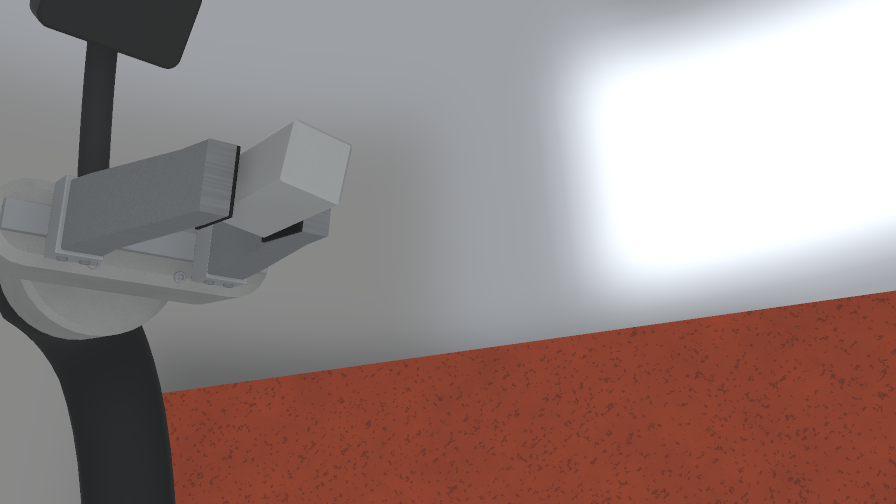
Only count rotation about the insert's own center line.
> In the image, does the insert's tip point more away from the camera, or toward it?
Toward
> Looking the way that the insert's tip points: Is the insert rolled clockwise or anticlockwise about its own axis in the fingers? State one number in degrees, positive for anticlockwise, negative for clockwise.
10
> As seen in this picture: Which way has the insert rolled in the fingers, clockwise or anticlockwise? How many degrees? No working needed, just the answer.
Clockwise, 10°
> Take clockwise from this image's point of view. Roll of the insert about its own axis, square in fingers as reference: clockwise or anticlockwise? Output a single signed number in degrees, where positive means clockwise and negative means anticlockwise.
10
